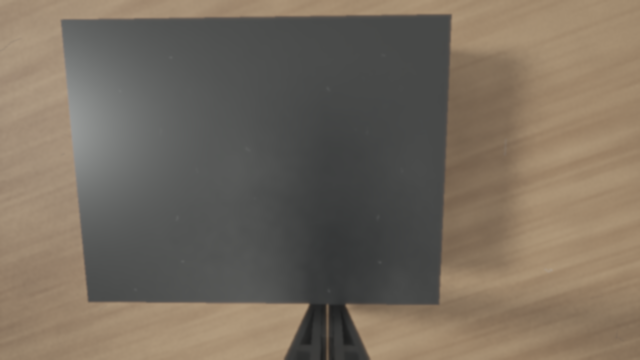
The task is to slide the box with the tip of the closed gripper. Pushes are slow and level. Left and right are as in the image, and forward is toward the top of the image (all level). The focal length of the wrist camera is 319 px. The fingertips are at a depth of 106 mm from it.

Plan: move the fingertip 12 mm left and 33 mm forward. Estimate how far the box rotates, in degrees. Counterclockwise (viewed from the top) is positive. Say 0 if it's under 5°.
0

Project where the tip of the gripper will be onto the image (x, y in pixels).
[290, 212]

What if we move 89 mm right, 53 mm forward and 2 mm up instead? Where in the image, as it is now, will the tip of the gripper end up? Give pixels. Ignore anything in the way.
[627, 150]
